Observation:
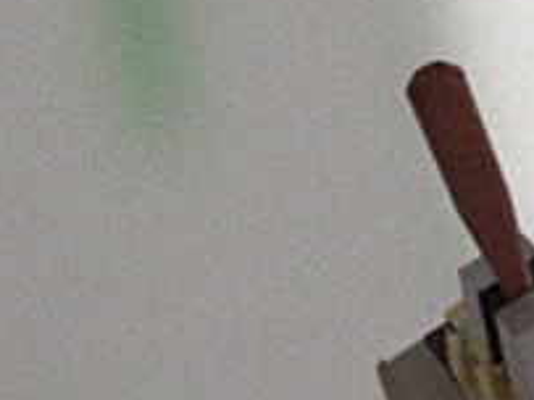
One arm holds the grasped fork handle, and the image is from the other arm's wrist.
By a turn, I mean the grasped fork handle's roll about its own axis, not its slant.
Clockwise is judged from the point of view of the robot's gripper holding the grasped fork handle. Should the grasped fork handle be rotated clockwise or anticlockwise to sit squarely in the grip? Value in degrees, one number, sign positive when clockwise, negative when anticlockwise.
17
